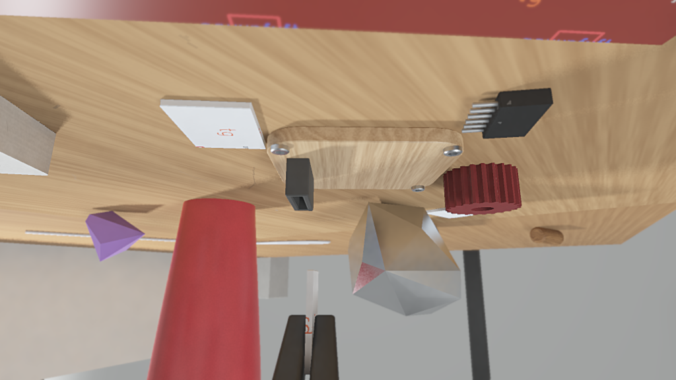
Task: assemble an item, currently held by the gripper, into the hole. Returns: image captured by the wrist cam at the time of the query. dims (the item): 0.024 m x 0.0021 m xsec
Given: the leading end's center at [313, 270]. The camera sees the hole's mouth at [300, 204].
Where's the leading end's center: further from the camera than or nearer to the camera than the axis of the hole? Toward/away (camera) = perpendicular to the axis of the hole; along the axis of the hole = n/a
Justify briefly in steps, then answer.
Leading end at [313, 270], hole at [300, 204]
Gap along the axis ≈ 25.3 mm
Pushed straight in, it lands at [314, 202]
Its miss has a component of 1.8 px nearer to the camera
Scale that way ≈ 0.52 px/mm
Offset = 1.8 / 0.52 = 3.5 mm
Final answer: Nearer
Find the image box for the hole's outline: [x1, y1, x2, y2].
[291, 196, 307, 210]
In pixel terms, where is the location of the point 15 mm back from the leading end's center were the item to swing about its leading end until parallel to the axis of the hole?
[312, 313]
